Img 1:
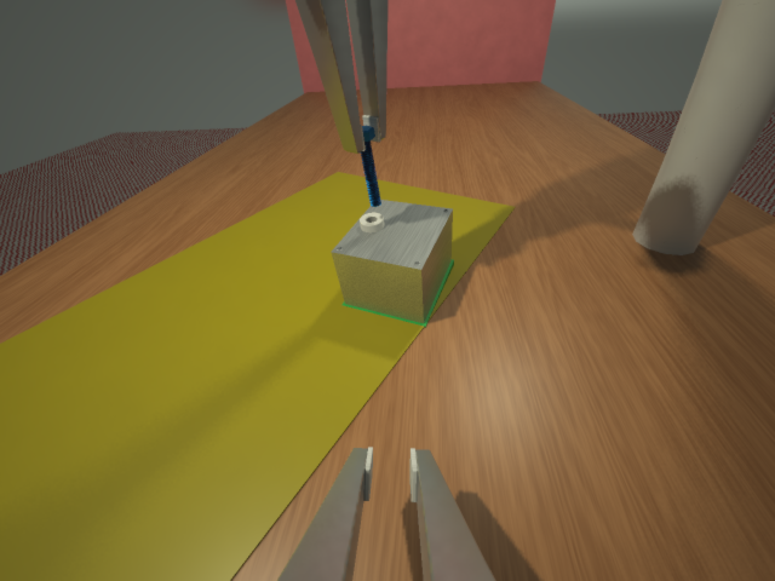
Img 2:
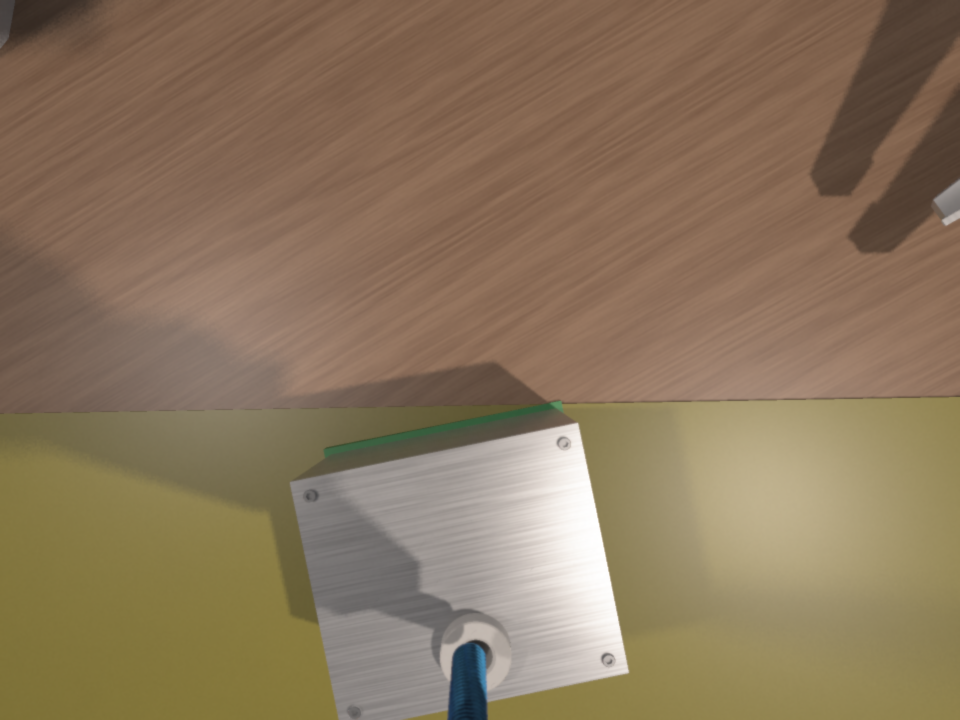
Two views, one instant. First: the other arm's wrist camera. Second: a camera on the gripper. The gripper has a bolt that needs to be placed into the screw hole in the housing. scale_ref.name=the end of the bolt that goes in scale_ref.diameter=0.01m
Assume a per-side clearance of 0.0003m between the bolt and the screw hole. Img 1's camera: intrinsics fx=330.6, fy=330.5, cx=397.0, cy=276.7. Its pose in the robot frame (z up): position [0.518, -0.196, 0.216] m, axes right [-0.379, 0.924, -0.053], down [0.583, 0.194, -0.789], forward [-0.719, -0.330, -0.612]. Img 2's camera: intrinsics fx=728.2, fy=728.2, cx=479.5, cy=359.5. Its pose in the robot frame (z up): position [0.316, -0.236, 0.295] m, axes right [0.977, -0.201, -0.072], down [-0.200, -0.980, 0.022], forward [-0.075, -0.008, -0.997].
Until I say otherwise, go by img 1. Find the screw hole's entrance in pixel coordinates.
x=371, y=218

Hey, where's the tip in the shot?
x=376, y=204

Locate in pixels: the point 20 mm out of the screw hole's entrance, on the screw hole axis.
x=368, y=198

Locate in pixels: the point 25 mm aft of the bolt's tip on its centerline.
x=371, y=177

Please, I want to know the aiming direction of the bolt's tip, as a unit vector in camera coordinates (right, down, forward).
[0.12, 0.76, 0.64]

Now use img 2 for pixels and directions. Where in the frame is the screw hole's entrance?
x=475, y=657

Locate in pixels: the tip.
x=468, y=658

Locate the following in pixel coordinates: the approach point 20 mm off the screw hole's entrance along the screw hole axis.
x=475, y=687

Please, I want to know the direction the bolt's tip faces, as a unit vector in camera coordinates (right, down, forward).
[0.00, -0.06, 1.00]

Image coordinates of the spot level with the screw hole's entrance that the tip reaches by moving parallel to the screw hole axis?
x=469, y=638

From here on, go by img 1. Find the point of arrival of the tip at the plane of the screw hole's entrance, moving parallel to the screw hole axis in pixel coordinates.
x=378, y=219

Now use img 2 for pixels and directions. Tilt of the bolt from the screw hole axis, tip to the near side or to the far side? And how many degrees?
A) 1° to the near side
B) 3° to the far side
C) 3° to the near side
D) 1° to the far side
C

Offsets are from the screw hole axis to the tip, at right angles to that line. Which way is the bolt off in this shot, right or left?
It's off to the left.

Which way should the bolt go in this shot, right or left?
It should go right.

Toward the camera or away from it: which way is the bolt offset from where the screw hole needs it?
Toward

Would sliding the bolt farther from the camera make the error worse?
No

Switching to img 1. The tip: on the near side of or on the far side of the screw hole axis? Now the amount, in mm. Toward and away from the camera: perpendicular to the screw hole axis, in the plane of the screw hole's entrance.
2.6 mm to the near side

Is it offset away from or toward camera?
Toward

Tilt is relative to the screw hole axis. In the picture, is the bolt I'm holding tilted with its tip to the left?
No

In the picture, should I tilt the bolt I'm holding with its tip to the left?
Yes
